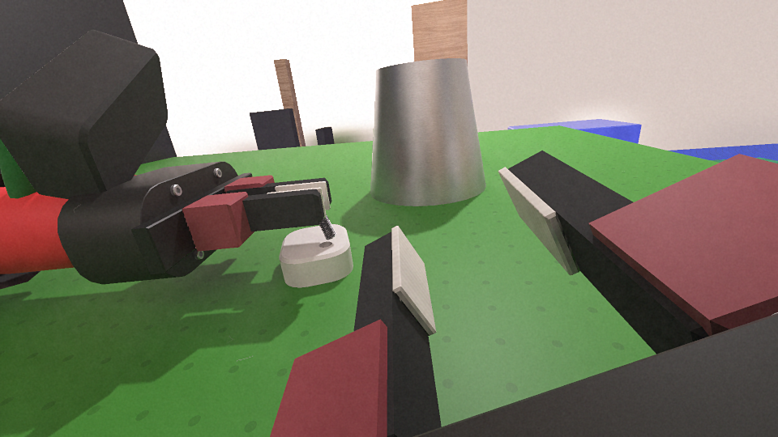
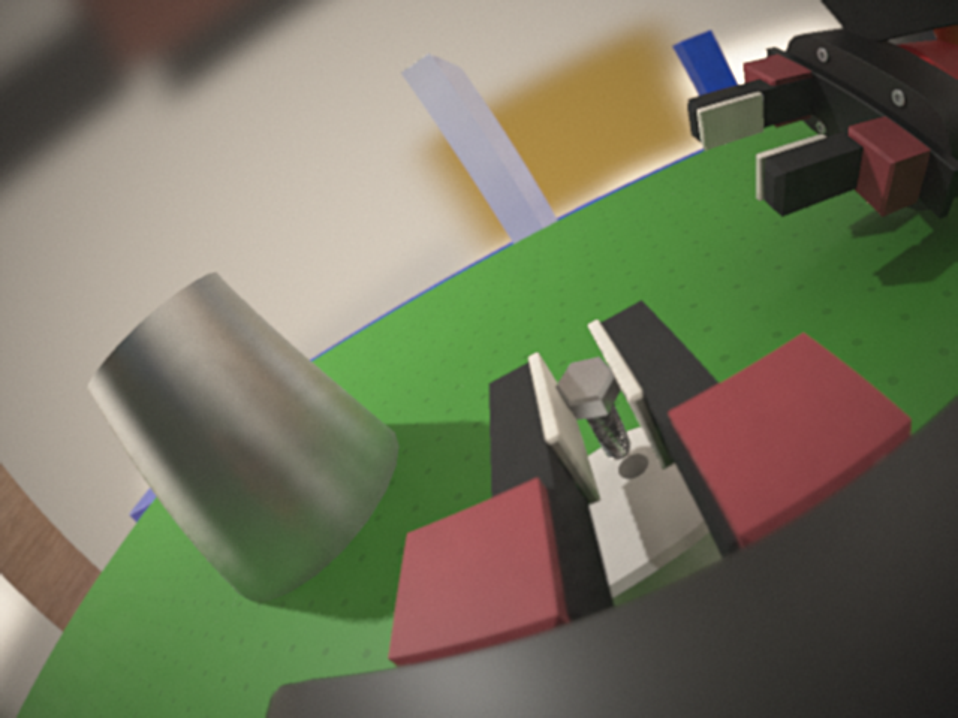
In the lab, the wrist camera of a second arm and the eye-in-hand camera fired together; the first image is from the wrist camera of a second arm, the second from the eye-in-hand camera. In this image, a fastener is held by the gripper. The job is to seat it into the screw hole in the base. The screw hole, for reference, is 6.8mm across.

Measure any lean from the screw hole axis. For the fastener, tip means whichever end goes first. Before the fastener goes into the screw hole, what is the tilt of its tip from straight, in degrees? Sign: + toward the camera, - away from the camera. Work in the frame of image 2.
-15.1°
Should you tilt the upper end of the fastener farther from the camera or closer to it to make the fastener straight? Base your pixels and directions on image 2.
farther
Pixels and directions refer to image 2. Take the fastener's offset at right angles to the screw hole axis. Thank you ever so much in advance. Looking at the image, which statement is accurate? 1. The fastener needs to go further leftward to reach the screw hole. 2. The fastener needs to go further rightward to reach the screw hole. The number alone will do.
2
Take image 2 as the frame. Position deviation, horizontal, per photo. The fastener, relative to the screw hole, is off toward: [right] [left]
Left
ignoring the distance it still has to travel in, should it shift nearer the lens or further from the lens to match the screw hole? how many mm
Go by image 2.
nearer the lens, 3.4 mm
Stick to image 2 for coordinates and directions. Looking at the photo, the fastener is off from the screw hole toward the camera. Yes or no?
No
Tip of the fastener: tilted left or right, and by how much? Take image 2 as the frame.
Left by 1.6°
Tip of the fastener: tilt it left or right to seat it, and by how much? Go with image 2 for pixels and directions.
Right by 1.6°
